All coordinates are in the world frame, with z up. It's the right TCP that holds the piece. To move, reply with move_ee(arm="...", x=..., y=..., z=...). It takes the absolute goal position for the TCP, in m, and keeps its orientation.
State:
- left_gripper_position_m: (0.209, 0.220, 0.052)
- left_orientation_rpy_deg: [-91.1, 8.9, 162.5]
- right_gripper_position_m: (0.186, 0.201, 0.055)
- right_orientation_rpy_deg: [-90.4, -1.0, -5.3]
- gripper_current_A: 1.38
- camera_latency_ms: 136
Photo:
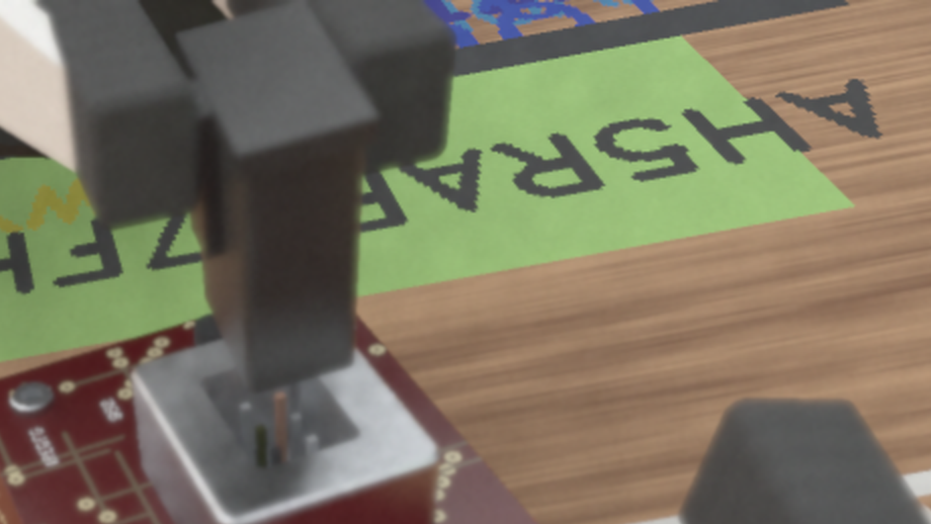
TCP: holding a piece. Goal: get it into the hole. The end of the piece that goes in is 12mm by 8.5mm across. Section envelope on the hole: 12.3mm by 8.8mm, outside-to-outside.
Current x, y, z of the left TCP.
(0.209, 0.220, 0.052)
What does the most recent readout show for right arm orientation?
[-90.4, -1.0, -5.3]
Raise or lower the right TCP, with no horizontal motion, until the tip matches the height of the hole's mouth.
move_ee(arm="right", x=0.186, y=0.201, z=0.051)
